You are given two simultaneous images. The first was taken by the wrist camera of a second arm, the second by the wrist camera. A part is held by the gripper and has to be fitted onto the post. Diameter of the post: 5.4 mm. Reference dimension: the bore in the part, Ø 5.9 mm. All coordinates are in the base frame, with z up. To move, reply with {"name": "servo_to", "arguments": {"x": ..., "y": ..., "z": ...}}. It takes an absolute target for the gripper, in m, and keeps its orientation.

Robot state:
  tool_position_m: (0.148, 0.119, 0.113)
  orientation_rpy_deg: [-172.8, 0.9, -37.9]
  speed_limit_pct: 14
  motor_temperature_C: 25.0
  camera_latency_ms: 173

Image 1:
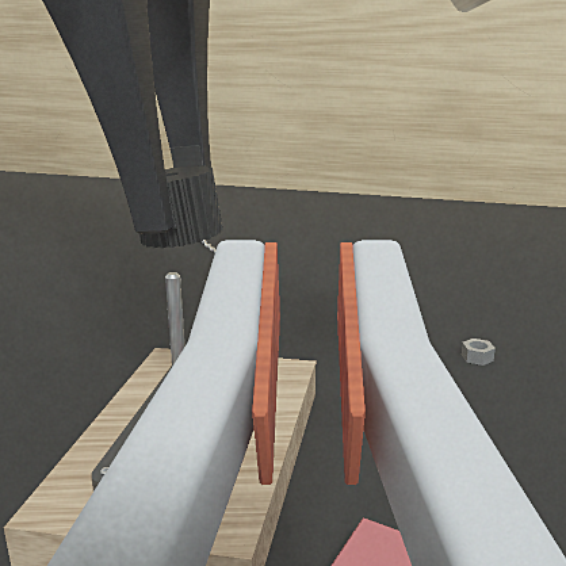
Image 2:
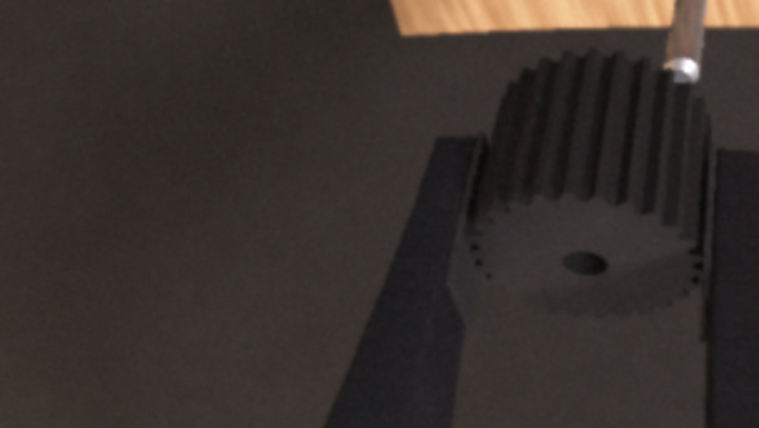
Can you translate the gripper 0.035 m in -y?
{"name": "servo_to", "arguments": {"x": 0.148, "y": 0.084, "z": 0.113}}
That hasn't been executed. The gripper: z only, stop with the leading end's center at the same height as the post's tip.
{"name": "servo_to", "arguments": {"x": 0.148, "y": 0.119, "z": 0.101}}
